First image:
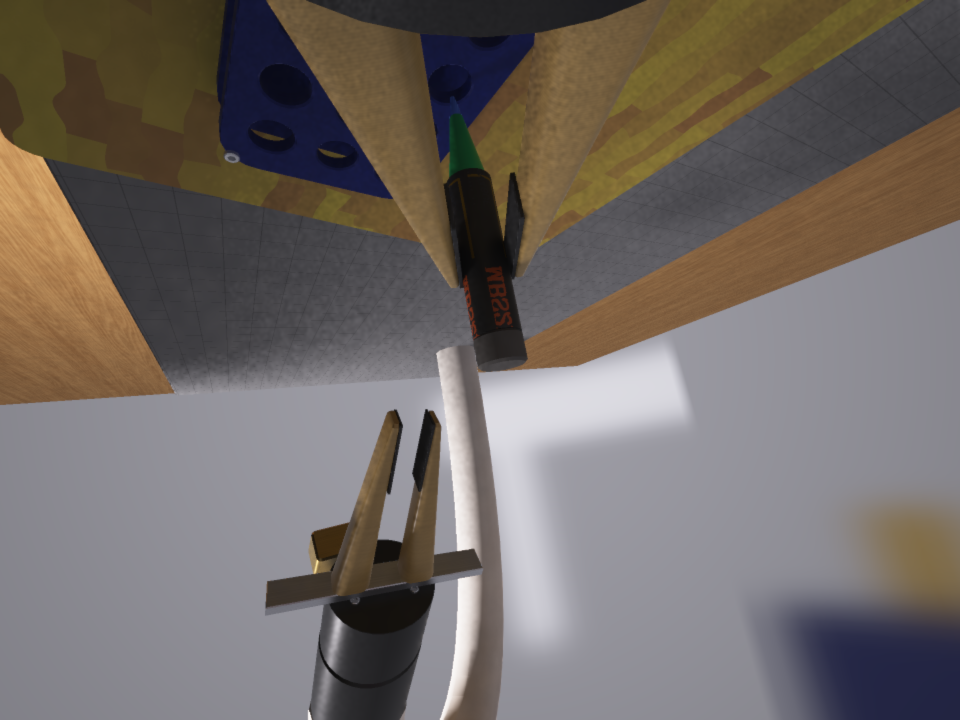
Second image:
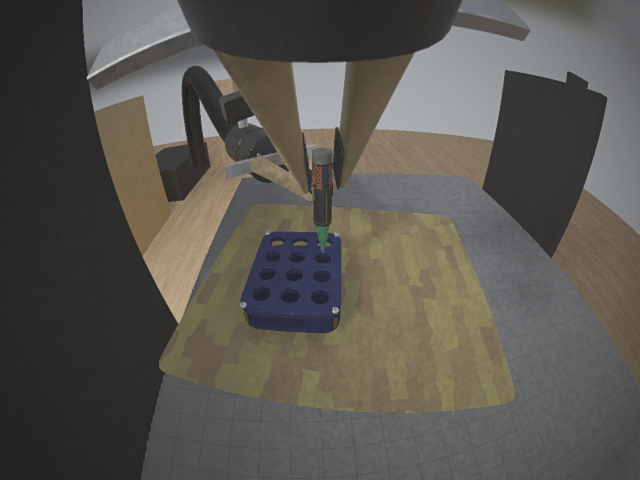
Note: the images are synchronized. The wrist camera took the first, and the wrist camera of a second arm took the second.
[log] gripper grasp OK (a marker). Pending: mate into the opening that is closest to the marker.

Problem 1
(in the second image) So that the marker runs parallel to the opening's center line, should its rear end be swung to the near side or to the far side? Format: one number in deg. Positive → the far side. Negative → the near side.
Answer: 0.1
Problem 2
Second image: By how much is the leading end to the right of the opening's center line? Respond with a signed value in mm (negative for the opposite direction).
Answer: -0.1
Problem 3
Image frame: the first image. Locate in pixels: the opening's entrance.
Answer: (450, 86)
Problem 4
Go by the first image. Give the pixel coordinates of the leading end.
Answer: (452, 98)
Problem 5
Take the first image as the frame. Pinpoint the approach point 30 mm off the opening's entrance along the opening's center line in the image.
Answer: (462, 149)
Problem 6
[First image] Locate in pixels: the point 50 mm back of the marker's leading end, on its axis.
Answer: (473, 207)
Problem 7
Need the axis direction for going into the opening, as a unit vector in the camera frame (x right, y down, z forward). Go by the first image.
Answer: [-0.18, -0.96, 0.21]
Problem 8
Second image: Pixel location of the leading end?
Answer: (322, 253)
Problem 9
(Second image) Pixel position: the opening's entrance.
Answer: (323, 257)
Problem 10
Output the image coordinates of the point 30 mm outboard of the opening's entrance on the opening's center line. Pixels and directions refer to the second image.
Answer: (323, 234)
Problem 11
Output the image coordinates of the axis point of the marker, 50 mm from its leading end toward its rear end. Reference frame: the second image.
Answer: (322, 212)
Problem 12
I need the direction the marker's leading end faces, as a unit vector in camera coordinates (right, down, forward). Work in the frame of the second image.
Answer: [0.01, 0.81, 0.59]
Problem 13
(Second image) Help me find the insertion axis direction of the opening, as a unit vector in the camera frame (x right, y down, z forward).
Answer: [0.01, 0.81, 0.59]
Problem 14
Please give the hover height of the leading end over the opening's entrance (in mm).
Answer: 5.9 mm
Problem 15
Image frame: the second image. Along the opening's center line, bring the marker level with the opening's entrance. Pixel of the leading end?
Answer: (322, 257)
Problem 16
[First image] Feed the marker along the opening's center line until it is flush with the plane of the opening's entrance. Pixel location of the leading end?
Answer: (449, 86)
